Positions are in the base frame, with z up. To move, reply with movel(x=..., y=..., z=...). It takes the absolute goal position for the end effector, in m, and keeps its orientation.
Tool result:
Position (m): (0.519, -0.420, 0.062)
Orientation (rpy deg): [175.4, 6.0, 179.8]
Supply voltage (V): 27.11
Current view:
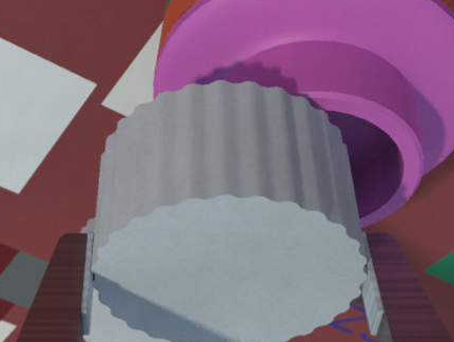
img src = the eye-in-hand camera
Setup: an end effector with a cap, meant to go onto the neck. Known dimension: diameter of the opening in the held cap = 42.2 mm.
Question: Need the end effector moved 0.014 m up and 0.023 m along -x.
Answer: movel(x=0.496, y=-0.420, z=0.076)
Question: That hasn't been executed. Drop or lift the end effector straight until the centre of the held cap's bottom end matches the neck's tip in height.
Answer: movel(x=0.519, y=-0.420, z=0.060)
